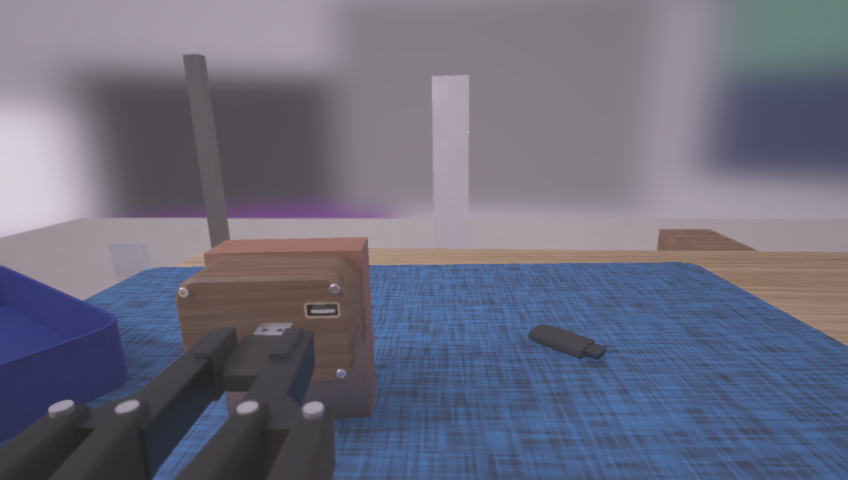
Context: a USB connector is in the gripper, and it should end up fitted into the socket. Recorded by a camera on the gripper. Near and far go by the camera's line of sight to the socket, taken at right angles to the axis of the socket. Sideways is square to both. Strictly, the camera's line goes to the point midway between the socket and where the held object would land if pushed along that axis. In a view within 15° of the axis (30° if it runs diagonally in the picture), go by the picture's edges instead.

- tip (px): (277, 328)
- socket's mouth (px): (322, 310)
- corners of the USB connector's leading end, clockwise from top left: (261, 322), (293, 322), (294, 333), (262, 333)
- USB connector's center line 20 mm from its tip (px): (258, 357)
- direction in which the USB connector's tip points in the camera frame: [0.00, -0.30, 0.96]
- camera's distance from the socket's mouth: 18.7 cm
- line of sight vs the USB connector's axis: 33 deg
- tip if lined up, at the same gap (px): (312, 328)
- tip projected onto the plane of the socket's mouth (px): (290, 309)
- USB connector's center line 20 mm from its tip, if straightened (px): (258, 355)

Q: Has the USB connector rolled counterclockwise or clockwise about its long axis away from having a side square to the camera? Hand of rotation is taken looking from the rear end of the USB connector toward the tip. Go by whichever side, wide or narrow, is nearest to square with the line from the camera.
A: counterclockwise

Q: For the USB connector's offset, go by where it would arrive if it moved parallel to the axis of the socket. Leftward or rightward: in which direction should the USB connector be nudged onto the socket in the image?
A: Rightward

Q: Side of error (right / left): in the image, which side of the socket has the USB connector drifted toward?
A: Left

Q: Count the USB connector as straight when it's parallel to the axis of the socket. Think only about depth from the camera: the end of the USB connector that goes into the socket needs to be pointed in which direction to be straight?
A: Away from the camera

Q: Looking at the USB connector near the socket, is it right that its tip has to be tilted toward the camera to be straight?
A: No

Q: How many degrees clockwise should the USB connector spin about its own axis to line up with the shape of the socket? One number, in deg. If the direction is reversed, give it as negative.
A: -2
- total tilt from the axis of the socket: 2 deg
